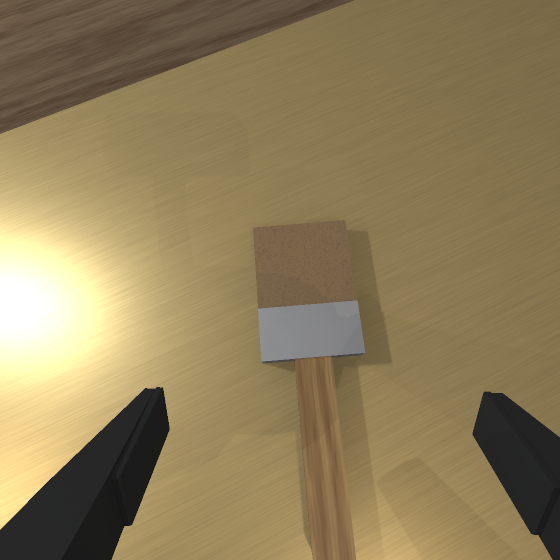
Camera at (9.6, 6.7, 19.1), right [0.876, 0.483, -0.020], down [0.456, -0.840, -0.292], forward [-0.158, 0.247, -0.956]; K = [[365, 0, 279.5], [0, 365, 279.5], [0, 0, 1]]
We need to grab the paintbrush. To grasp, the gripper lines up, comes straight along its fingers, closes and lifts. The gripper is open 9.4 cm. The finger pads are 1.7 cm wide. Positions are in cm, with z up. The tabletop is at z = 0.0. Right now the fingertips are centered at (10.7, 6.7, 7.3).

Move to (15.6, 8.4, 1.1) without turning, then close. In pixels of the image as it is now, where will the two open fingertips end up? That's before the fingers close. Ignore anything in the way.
(318, 420) and (525, 424)

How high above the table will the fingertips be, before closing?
1.1 cm

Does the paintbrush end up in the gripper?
No

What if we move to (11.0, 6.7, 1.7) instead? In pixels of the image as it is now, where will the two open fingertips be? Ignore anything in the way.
(211, 405) and (420, 408)

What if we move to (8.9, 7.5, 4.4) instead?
(163, 361) and (401, 364)

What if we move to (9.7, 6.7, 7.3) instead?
(139, 390) and (443, 395)

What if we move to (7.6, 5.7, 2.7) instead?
(129, 388) and (345, 391)

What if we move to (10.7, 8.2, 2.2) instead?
(222, 371) and (431, 373)

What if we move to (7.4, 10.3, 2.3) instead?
(186, 297) and (383, 299)

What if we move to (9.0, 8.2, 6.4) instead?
(159, 342) and (430, 345)
